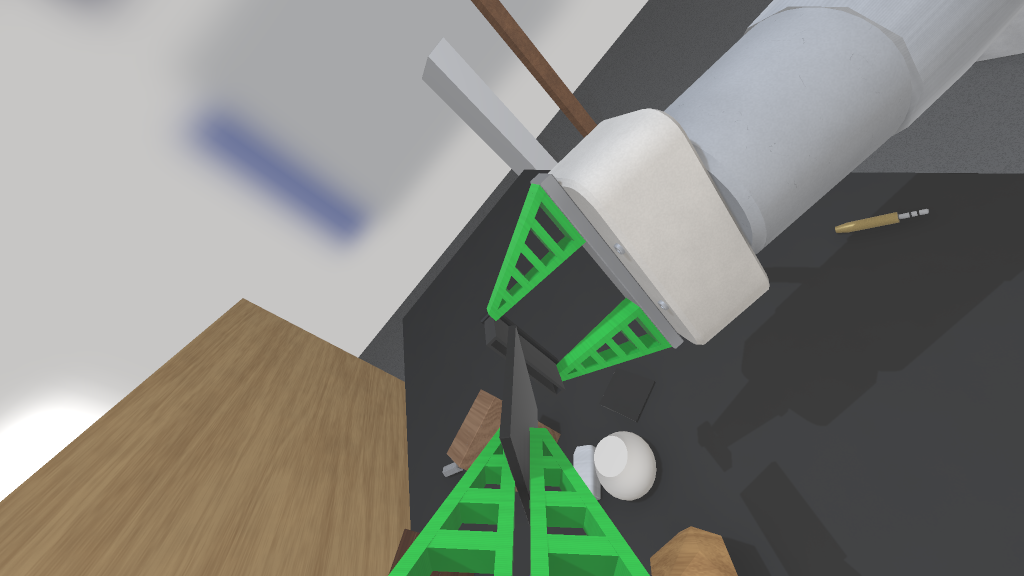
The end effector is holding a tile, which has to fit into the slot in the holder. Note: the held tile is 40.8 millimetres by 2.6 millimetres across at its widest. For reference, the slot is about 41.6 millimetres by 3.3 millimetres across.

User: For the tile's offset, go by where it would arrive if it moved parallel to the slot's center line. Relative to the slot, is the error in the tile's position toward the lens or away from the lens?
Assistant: Toward the lens
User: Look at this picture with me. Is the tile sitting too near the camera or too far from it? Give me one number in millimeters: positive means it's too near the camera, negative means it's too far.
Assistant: +13.3 mm
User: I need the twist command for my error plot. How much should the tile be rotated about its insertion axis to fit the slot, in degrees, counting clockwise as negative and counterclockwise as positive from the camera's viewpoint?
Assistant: 32°
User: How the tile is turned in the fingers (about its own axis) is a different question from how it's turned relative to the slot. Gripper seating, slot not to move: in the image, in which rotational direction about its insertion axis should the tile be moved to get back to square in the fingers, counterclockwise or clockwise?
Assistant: Clockwise
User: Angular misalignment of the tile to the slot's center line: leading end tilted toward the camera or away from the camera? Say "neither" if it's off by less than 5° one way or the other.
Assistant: neither
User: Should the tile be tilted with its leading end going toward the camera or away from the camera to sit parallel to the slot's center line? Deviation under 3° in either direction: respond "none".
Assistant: none
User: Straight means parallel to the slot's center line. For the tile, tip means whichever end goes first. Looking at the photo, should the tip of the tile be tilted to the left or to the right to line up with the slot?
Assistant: To the left.
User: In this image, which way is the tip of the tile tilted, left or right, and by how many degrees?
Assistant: Right, 9 degrees
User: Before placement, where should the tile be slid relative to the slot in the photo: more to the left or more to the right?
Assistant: It should be slid more to the right.
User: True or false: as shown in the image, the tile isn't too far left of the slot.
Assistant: False
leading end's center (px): x=523, y=369
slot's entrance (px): x=527, y=368
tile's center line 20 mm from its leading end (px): x=523, y=412
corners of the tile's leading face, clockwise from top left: x=508, y=325, x=515, y=324, x=537, y=408, x=530, y=409
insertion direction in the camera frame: [-0.11, -0.40, 0.91]
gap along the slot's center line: 16.7 mm
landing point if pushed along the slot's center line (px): x=518, y=344
